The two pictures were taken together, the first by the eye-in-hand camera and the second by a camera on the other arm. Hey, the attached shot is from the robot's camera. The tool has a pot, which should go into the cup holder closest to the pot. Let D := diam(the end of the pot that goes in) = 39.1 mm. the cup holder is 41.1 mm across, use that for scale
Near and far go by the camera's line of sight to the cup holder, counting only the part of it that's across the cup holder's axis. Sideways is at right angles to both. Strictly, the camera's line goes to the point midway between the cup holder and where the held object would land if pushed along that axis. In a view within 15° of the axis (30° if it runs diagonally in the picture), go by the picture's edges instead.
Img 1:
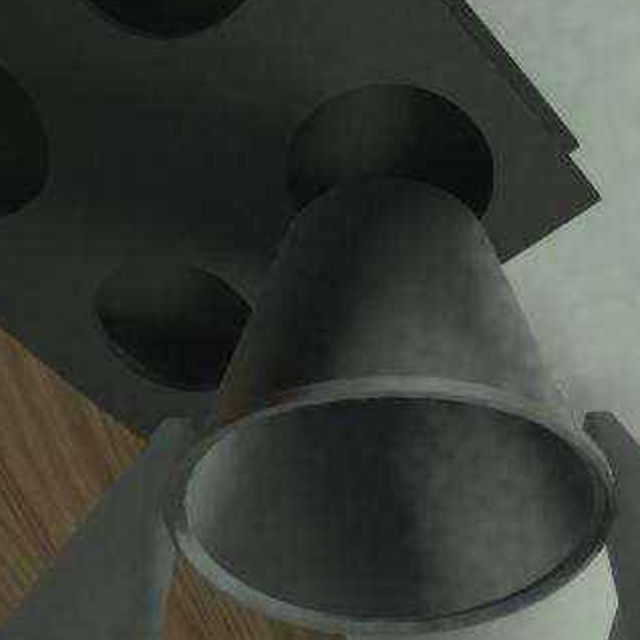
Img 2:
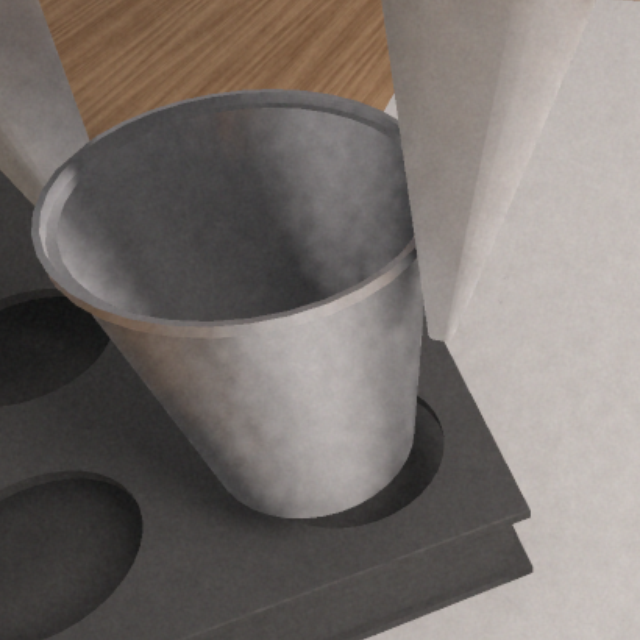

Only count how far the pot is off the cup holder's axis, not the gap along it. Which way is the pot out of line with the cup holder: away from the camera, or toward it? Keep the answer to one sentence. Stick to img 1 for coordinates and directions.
It is out of line away from the camera.
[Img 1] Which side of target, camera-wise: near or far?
Far.
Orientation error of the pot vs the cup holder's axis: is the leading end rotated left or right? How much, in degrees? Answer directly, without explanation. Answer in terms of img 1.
left, 2°
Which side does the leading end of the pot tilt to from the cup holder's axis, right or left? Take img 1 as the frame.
left
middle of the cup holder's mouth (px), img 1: (389, 180)
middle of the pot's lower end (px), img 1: (385, 268)
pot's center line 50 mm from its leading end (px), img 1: (389, 490)
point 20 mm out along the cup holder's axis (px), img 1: (386, 239)
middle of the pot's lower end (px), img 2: (315, 435)
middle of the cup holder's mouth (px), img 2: (351, 449)
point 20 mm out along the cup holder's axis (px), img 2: (333, 389)
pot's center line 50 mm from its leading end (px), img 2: (258, 236)
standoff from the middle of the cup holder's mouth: 16.0 mm
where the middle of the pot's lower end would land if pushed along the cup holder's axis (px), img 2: (331, 482)
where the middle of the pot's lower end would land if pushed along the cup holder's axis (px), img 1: (388, 220)
